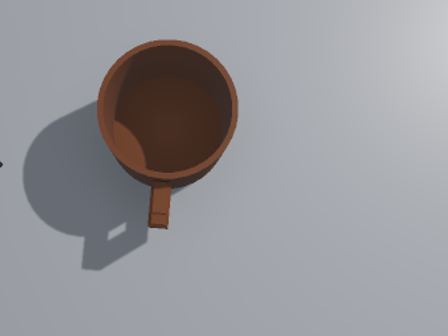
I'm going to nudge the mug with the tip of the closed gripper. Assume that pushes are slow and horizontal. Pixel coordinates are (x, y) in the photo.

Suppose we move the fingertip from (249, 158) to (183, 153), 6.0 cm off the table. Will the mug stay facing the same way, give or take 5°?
No.
